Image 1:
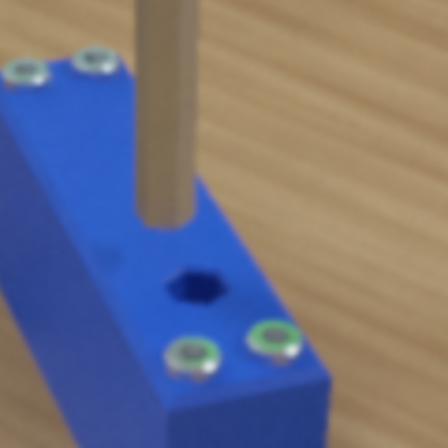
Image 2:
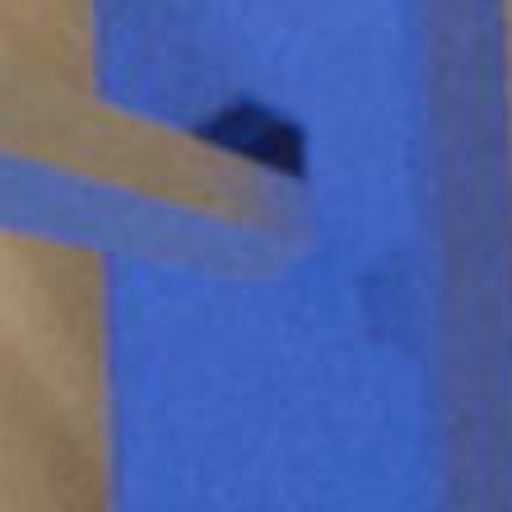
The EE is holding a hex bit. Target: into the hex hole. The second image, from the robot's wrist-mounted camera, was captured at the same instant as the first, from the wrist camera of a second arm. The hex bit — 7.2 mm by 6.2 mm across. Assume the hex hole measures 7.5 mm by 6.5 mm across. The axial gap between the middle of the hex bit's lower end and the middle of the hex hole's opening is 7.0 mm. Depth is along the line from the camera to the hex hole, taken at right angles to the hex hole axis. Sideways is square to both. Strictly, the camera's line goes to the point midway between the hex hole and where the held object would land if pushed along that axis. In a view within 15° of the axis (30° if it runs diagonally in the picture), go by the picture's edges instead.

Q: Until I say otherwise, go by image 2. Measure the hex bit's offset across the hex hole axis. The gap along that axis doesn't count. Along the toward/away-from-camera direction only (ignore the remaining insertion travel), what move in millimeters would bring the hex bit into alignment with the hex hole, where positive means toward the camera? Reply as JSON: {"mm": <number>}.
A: {"mm": -4.5}
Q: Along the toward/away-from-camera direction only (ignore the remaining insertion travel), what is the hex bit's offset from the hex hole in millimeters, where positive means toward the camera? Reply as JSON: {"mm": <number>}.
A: {"mm": 4.5}
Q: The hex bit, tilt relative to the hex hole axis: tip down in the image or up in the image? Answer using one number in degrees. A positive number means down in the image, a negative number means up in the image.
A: -2
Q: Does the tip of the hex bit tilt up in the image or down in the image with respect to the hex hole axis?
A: Up
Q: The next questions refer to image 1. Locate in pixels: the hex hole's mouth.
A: (196, 285)
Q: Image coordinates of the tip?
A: (164, 218)
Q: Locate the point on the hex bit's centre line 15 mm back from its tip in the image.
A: (165, 104)
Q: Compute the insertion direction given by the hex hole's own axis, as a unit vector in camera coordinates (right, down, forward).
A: [0.01, 0.75, 0.67]
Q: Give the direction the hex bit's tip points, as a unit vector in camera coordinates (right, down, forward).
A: [0.02, 0.77, 0.64]
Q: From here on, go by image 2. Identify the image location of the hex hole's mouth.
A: (246, 161)
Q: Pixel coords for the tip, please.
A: (259, 224)
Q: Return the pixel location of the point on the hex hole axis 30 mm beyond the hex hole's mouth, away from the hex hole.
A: (70, 67)
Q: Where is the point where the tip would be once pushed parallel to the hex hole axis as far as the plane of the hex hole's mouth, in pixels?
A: (291, 238)
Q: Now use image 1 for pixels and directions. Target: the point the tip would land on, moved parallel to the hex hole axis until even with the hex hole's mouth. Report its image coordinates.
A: (163, 267)
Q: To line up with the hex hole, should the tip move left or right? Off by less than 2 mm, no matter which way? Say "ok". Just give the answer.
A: Right
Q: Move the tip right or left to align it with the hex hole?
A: Right
